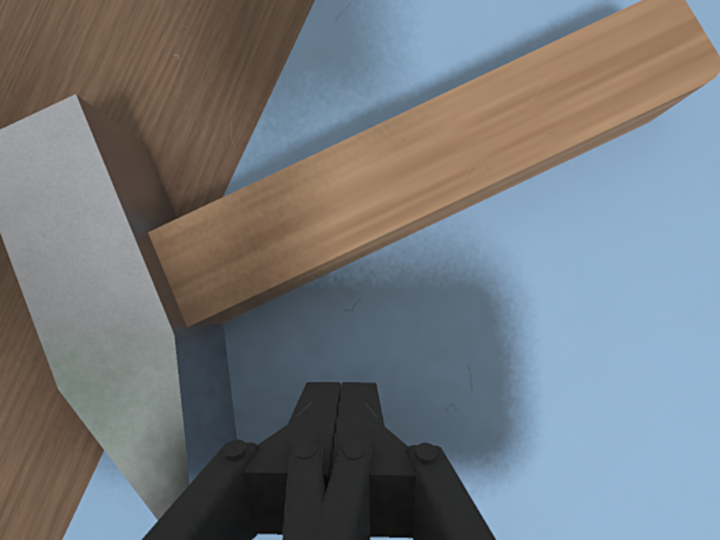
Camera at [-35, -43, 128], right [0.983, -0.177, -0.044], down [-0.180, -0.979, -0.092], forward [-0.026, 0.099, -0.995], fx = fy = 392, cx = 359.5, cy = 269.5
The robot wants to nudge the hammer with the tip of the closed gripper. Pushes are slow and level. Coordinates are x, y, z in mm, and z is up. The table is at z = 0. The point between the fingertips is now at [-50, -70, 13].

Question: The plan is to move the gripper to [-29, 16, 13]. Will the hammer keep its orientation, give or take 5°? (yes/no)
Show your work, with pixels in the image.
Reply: The push goes from [342, 409] to [361, 110].
In the image, it goes mostly up.
The center of mass is at [151, 280]. Projected to the push's height, it's at [156, 281].
The push's line passes right of the center of mass.
Pushing up, right of the center of mass, turns it counterclockwise.
Answer: no

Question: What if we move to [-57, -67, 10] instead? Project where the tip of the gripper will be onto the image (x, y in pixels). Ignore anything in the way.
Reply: [317, 401]
